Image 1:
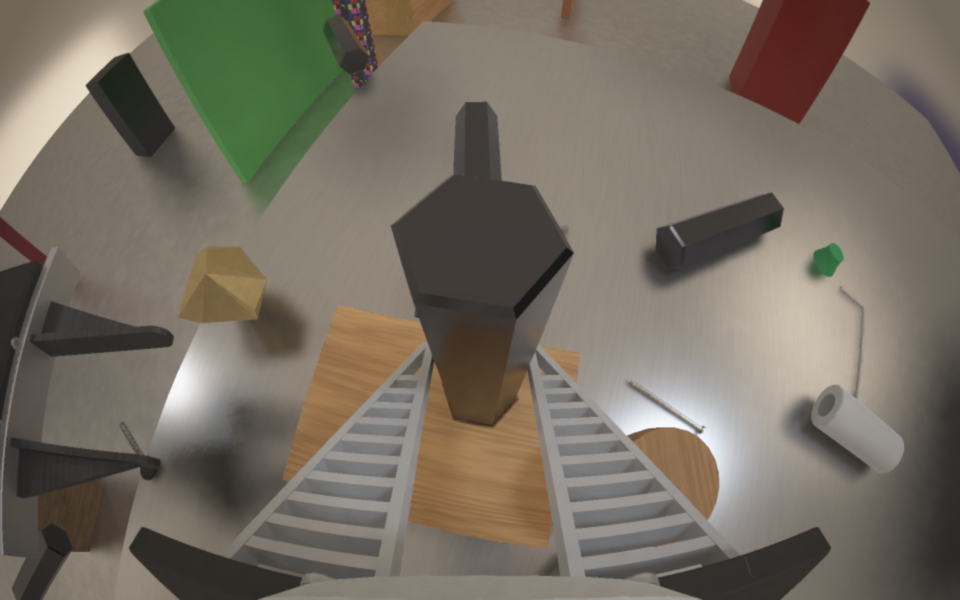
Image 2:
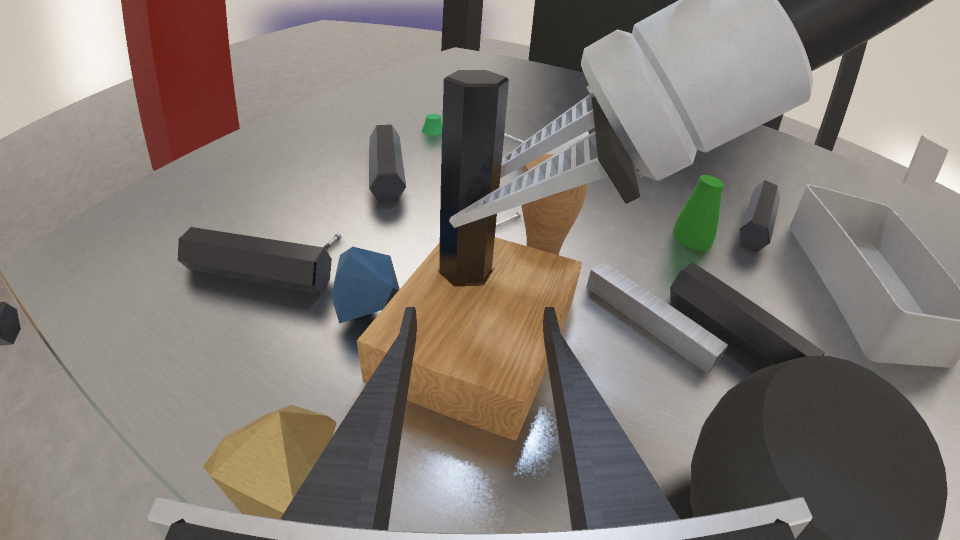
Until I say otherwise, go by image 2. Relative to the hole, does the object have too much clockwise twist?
No.
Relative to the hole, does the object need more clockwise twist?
Yes.
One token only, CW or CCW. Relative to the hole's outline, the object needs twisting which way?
CW
